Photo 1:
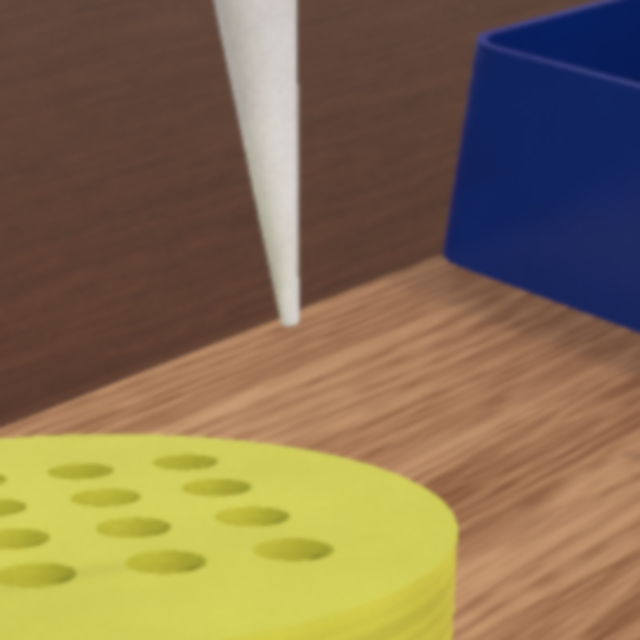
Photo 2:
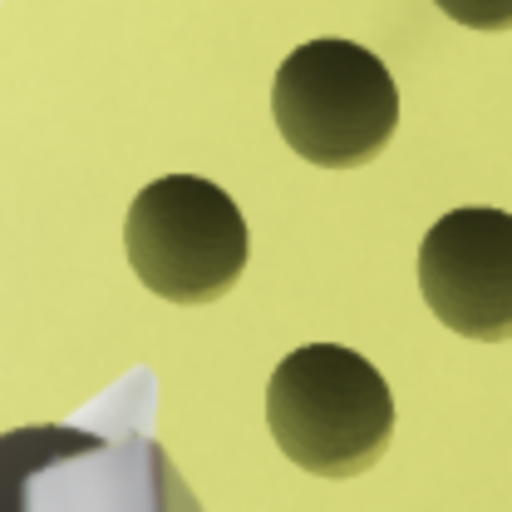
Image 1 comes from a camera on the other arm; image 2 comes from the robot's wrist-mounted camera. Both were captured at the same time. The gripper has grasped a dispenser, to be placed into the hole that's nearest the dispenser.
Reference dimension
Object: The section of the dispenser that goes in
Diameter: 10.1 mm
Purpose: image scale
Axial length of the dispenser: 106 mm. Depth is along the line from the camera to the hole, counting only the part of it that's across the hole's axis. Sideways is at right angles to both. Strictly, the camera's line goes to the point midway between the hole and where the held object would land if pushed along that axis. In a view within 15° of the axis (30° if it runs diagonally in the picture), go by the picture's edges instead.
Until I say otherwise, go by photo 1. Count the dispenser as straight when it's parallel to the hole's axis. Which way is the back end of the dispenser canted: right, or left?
It's canted left.
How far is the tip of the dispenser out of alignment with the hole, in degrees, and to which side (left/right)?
7 degrees, right
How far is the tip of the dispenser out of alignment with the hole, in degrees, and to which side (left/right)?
7 degrees, right
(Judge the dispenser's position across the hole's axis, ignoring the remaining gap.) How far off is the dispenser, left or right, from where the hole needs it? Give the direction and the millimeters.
0.7 mm left
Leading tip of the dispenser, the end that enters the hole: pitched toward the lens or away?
Away
